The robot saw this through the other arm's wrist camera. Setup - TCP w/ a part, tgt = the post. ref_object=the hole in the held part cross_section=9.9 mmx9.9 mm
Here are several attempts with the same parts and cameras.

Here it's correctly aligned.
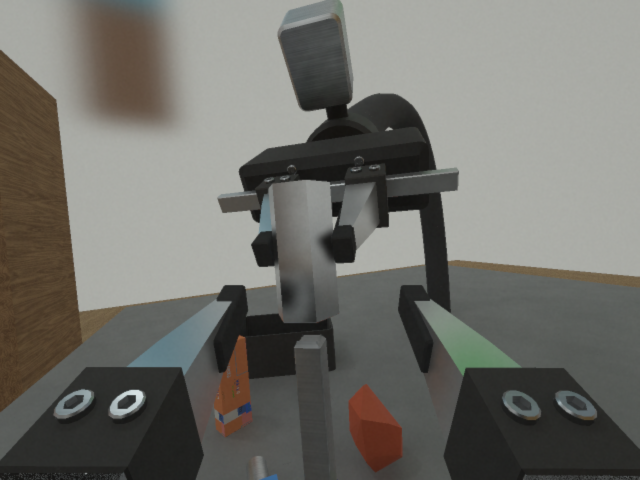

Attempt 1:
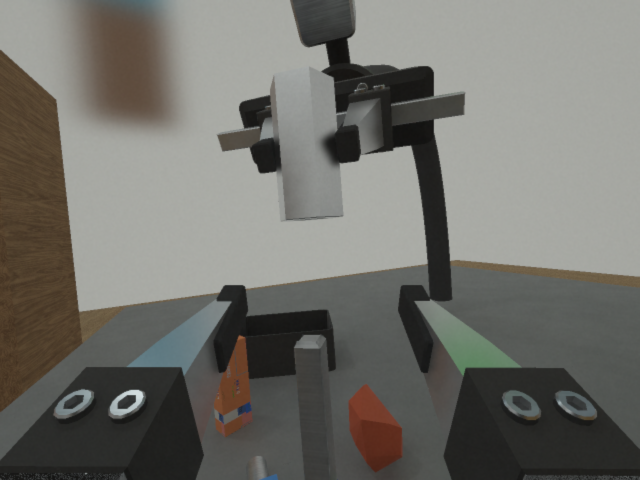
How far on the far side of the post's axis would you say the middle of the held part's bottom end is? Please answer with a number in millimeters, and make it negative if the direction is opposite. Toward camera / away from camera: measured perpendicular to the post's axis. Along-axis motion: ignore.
-2
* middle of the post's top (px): (310, 337)
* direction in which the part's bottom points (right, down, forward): [0.08, 1.00, 0.04]
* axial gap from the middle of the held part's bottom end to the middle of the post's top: 42 mm

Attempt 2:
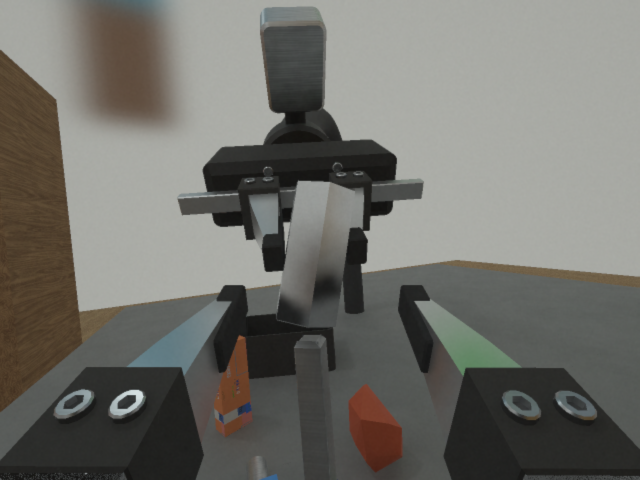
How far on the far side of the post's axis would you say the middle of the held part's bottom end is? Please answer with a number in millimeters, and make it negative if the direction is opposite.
-4
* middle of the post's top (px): (310, 337)
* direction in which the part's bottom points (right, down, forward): [-0.15, 0.99, -0.07]
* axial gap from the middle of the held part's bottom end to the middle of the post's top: 8 mm
